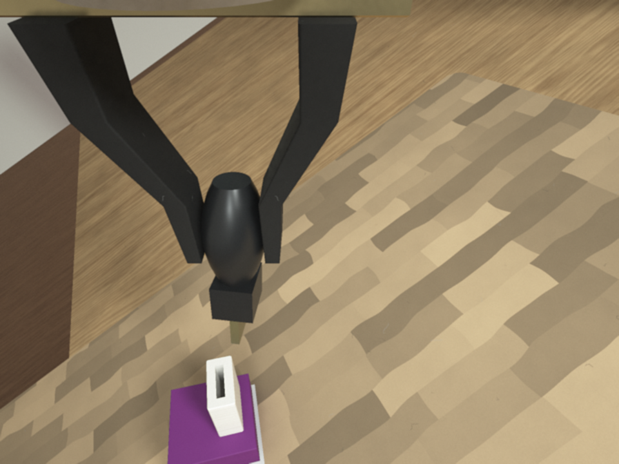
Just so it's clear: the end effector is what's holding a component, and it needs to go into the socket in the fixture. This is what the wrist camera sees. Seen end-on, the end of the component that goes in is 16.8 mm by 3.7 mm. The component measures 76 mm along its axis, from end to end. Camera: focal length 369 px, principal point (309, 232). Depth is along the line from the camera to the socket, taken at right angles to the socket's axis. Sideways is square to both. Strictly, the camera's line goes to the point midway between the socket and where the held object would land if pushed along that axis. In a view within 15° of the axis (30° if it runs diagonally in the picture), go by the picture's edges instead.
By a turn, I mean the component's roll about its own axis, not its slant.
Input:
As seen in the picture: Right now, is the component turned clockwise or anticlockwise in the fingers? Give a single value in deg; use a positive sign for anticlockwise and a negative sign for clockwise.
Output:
-4.5
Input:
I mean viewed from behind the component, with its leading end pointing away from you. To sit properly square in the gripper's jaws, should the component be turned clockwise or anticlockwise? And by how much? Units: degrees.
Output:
4.5° anticlockwise
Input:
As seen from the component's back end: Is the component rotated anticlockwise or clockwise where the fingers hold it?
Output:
Clockwise
